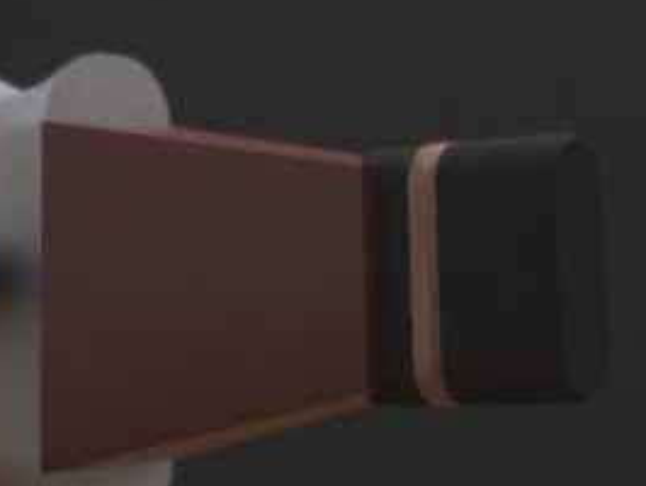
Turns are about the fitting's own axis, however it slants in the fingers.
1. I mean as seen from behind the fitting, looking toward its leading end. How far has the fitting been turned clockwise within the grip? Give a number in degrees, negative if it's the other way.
5
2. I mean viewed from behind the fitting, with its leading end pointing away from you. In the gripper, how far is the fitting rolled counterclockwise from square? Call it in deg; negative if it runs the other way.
-5
